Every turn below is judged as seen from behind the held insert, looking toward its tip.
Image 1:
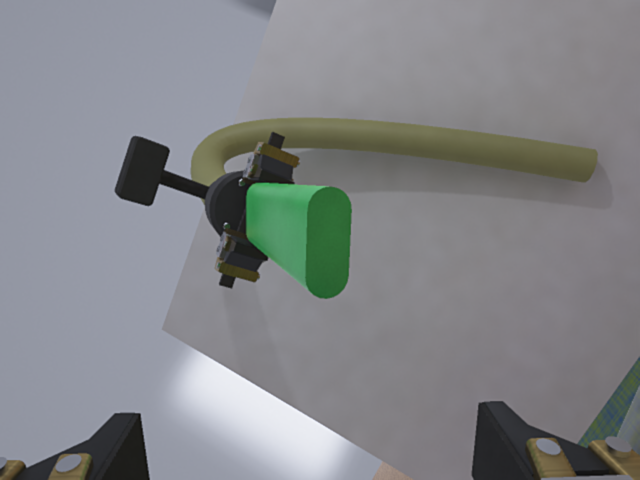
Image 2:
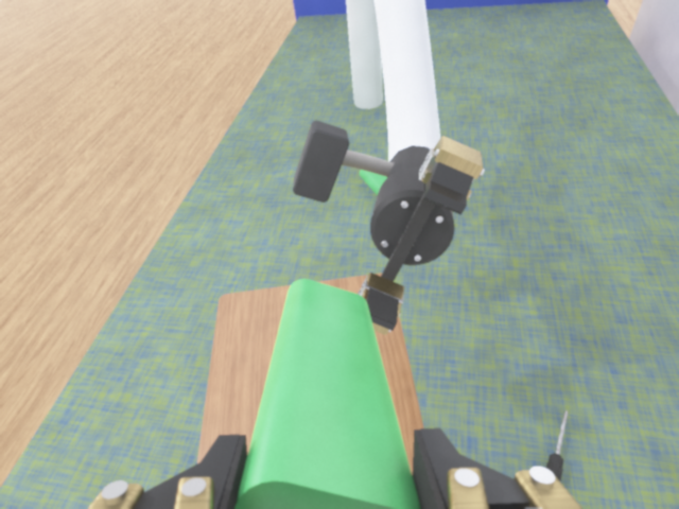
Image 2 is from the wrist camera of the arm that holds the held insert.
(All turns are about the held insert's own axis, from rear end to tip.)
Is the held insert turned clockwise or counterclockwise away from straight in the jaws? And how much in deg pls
Clockwise, 19°
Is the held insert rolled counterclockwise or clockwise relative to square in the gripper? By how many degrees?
Clockwise, 19°
